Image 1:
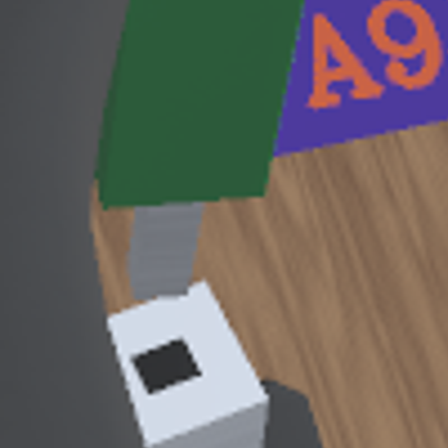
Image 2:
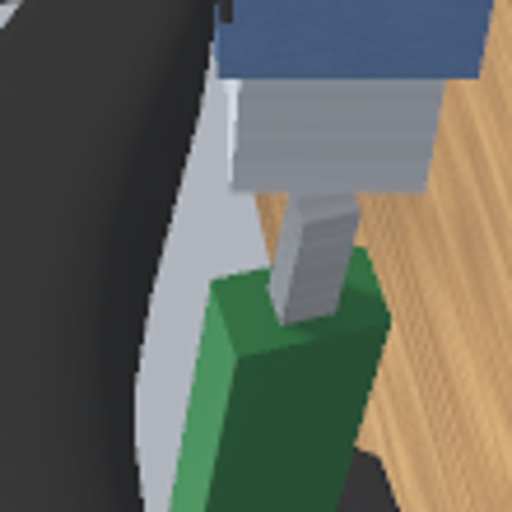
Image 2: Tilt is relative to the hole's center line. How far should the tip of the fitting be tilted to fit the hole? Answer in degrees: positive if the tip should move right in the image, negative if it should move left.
-3°
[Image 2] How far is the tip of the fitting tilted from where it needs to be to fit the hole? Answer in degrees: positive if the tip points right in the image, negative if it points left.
+3°
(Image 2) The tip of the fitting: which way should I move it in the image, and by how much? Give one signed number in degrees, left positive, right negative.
3°
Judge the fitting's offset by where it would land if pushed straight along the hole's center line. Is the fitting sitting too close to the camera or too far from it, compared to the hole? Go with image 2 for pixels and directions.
Too far
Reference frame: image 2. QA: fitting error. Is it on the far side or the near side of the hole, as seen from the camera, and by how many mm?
Far side, 1 mm
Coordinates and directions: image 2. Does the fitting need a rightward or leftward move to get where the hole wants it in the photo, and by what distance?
Leftward, 1 mm
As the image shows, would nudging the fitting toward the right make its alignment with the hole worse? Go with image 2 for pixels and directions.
Yes
